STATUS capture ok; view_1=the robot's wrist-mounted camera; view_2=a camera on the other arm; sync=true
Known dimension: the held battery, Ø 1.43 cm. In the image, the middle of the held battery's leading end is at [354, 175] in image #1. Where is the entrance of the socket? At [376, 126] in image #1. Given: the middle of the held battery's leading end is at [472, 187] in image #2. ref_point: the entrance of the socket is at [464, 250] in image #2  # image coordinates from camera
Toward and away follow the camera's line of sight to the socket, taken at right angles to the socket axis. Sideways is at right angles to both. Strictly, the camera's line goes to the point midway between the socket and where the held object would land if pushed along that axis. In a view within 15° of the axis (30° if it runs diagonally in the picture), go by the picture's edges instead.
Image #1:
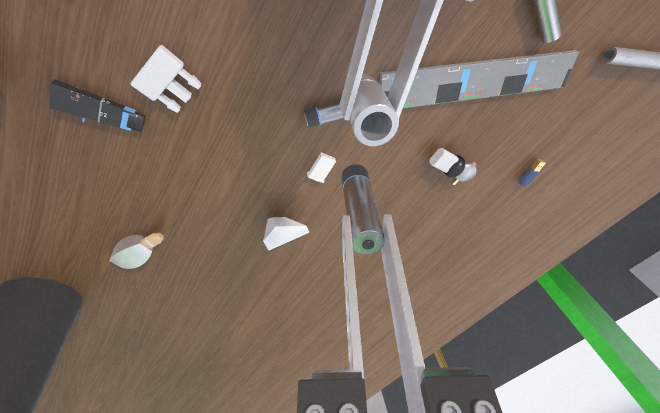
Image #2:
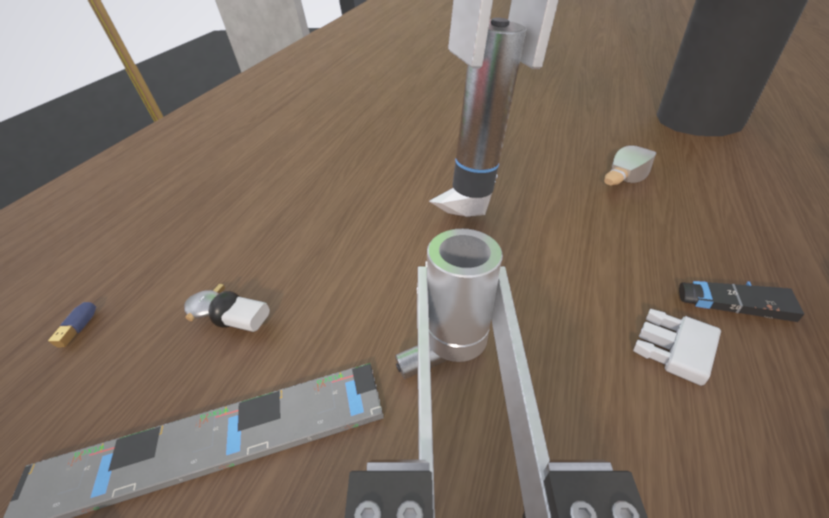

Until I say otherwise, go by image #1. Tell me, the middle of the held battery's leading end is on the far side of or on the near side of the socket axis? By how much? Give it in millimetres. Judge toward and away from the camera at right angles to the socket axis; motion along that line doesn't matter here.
Far side, 19.4 mm

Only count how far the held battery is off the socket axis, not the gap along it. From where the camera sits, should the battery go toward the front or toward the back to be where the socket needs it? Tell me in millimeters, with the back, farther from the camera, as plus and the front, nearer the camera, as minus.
-19.4 mm

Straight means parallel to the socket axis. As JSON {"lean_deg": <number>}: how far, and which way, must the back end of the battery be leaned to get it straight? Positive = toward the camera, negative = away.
{"lean_deg": -2.2}

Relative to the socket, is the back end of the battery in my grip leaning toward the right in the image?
No

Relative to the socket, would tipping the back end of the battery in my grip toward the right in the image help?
Yes

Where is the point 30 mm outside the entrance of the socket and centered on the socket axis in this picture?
[390, 159]

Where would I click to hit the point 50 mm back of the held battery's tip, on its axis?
[368, 243]

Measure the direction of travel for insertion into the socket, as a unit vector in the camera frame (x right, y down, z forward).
[-0.10, -0.66, 0.75]

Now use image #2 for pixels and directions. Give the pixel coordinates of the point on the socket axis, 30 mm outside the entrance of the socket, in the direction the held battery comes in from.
[473, 162]

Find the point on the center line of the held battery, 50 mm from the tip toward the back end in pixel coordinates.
[499, 25]

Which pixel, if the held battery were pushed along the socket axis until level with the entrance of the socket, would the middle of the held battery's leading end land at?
[471, 203]

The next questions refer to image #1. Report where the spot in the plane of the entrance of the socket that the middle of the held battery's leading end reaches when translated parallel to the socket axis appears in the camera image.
[352, 168]

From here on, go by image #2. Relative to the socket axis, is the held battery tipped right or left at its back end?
Right

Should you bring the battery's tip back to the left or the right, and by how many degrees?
The right, 3.0°

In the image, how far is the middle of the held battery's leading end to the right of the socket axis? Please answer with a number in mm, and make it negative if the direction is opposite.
0.6

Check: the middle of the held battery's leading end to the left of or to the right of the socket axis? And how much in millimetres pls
Right, 0.6 mm
